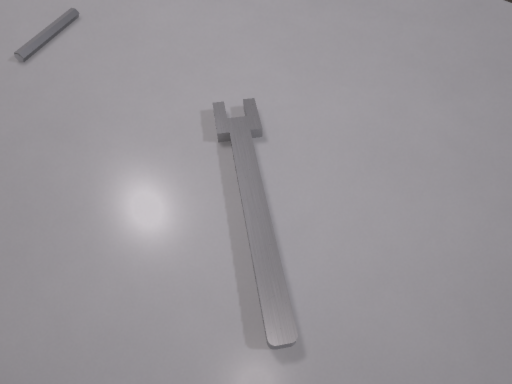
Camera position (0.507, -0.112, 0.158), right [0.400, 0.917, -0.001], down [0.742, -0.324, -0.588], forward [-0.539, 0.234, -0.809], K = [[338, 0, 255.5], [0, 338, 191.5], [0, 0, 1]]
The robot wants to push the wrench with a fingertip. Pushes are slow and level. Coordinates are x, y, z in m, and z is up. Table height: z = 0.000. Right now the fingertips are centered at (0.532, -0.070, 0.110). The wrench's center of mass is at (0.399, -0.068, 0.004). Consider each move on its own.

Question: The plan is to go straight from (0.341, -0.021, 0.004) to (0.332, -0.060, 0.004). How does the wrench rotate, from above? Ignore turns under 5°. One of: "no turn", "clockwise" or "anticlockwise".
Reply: anticlockwise

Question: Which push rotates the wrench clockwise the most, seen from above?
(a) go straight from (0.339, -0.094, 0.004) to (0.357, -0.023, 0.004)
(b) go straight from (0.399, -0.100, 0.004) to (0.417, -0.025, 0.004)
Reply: (a)

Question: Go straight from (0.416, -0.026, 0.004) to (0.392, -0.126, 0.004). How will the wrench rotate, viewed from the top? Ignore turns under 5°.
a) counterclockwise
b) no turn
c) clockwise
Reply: c

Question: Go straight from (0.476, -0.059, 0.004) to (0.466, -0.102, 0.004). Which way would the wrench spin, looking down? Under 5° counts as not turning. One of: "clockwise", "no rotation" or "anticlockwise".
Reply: clockwise

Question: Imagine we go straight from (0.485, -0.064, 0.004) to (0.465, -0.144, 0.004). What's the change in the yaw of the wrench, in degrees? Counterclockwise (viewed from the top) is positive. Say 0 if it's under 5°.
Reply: -26

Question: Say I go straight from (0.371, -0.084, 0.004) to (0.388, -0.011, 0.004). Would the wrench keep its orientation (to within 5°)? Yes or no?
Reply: No

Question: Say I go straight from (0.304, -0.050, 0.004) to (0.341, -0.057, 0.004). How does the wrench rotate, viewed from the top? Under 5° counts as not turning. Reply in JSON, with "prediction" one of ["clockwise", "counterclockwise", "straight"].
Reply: {"prediction": "straight"}

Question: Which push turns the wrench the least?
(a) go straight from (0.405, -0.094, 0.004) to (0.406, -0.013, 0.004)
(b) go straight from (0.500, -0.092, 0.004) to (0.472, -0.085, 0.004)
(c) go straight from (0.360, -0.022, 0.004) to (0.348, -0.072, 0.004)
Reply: (b)

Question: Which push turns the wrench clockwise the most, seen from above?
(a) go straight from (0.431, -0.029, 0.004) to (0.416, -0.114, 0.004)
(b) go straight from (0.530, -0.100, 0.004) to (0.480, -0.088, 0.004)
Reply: (a)

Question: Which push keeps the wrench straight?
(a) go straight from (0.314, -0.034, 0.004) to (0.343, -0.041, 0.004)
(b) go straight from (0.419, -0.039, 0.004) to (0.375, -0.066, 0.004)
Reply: (a)
